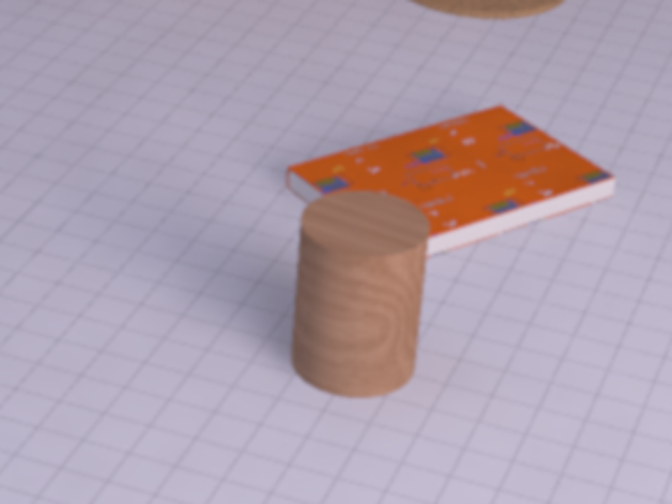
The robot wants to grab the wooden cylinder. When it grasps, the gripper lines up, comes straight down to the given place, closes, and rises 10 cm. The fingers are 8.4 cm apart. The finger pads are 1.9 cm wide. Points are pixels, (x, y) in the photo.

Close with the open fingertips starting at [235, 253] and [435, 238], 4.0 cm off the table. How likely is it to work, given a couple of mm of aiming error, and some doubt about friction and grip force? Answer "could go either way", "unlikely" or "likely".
unlikely
